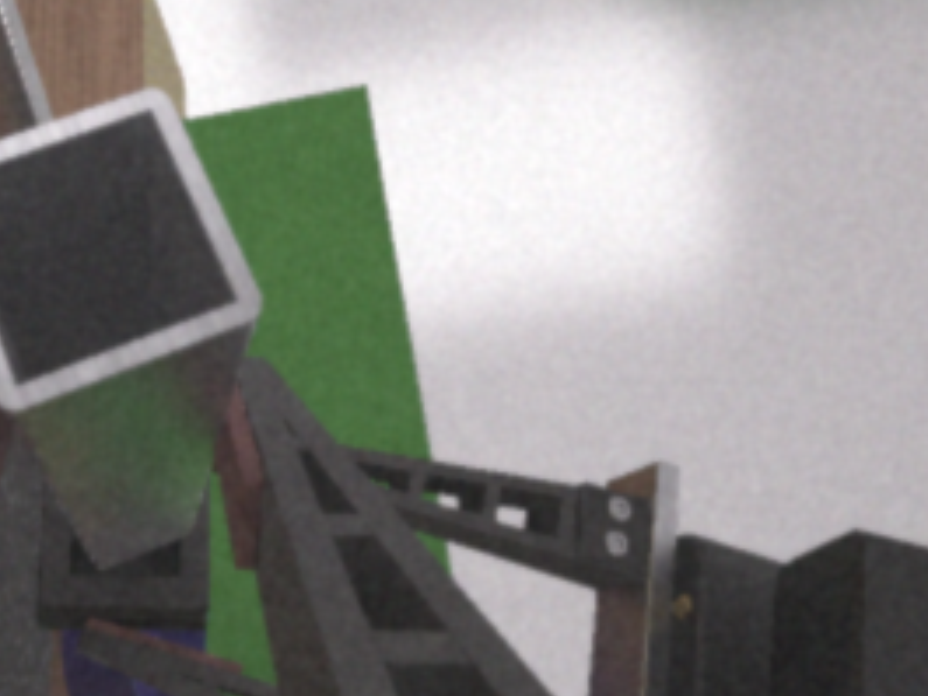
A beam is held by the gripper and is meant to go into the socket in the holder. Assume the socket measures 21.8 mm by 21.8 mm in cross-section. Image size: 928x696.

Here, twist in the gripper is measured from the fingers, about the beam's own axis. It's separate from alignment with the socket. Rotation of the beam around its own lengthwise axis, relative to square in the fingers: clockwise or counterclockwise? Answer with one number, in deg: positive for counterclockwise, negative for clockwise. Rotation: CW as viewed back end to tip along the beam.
23
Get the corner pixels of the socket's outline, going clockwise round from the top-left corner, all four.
[74, 465], [181, 467], [180, 577], [69, 575]
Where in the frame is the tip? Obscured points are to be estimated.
[127, 503]
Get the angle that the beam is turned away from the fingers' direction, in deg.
35
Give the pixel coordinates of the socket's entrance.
[126, 520]
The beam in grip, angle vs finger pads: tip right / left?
Right
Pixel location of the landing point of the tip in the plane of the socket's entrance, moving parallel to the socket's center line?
[126, 511]
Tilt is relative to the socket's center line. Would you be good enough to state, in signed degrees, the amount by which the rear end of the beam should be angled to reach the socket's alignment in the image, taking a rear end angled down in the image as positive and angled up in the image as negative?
-4°
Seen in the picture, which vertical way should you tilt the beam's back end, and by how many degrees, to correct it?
Up, 4°
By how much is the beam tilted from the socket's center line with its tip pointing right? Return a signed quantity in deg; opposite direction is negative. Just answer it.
2
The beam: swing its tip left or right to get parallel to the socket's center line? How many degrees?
2° left
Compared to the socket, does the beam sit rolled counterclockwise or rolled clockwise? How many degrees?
23° counterclockwise
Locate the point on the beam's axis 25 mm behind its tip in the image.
[124, 483]
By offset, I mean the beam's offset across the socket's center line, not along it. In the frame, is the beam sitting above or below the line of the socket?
Above
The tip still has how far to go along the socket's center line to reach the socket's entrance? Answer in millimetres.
Can't tell exactly when looking along the axis: about 0 to 21 mm. A side view would settle it.
